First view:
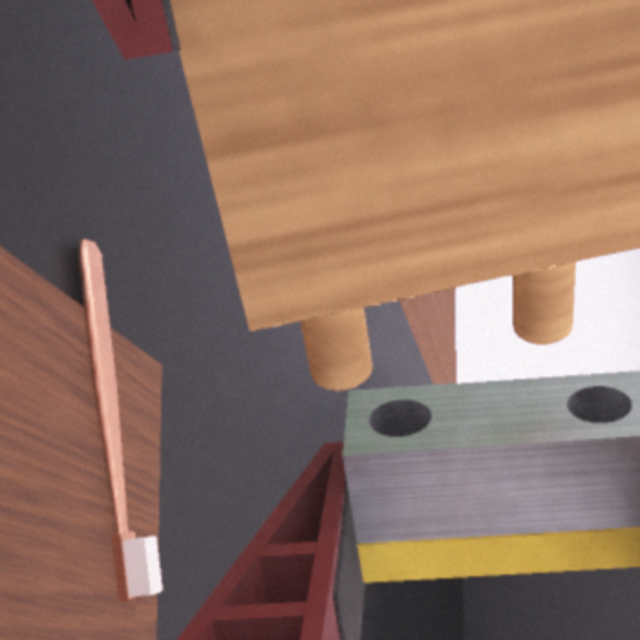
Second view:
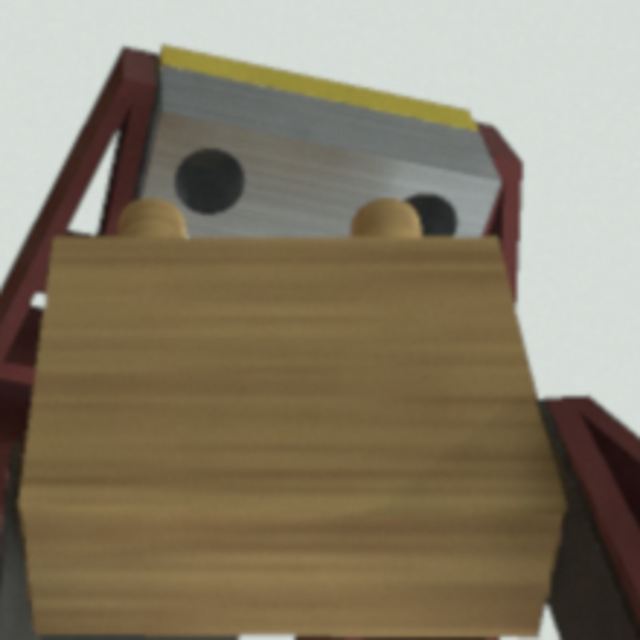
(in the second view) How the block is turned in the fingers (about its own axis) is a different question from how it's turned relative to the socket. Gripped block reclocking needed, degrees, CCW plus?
+5°

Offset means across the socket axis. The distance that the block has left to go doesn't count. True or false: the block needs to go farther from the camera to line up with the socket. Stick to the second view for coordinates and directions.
True

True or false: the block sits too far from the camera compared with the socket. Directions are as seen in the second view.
False

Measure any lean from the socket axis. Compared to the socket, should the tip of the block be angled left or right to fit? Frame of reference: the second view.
Left.

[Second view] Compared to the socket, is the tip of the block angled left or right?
Right.

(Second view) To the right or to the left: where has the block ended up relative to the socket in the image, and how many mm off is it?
To the left, 6.1 mm

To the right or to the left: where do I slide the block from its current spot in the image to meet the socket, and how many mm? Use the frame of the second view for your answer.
To the right, 6.1 mm

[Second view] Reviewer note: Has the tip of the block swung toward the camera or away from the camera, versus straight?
The tip has swung 6° toward the camera.

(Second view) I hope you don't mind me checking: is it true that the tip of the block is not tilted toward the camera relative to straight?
No

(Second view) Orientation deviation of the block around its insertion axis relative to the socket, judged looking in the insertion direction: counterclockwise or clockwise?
counterclockwise

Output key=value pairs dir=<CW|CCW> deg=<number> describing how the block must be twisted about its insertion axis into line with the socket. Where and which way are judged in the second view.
dir=CW deg=13
